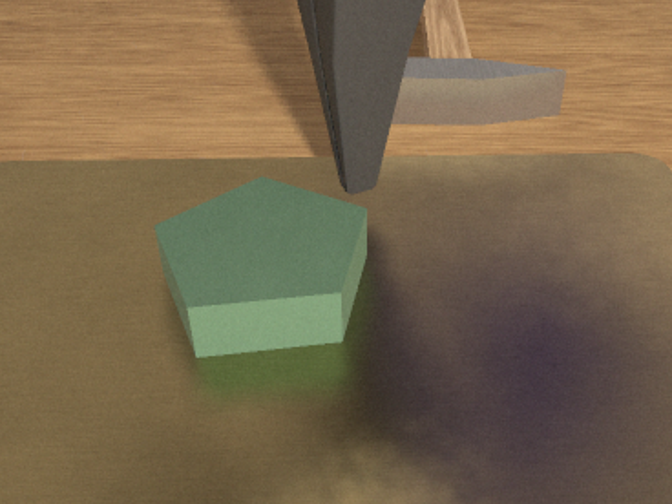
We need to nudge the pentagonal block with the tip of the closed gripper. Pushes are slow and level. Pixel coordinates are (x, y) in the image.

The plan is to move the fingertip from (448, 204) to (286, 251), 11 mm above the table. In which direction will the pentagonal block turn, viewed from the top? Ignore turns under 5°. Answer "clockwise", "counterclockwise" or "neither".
neither
